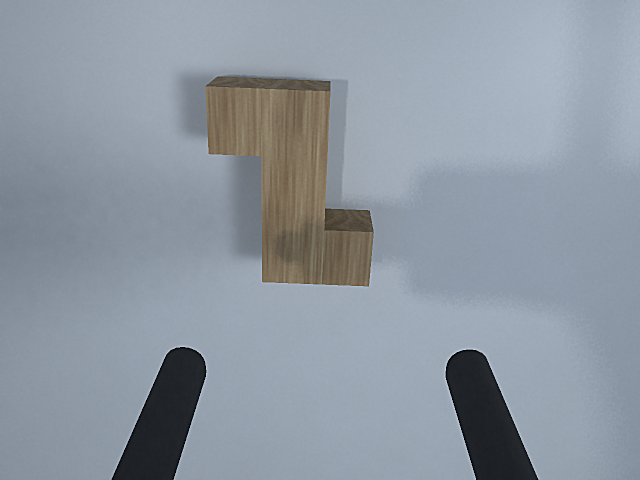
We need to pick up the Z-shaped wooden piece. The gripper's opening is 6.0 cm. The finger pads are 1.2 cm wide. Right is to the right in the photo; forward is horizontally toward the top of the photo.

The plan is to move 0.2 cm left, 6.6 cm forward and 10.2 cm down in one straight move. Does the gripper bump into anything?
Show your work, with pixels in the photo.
Path of the gripper's tip: (325, 365) to (321, 46)
Height above the table: 9.4 cm to -0.7 cm
After 8.7 cm, a finger hits the Z-shaped wooden piece at (210, 100).
Answer: Yes

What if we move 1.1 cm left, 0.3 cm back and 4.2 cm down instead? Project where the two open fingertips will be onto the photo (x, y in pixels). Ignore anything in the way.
(198, 291) and (383, 292)

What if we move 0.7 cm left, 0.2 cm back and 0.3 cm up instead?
(179, 375) and (419, 377)

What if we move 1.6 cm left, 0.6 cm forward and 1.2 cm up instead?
(122, 374) and (385, 376)

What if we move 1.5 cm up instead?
(191, 404) and (455, 407)
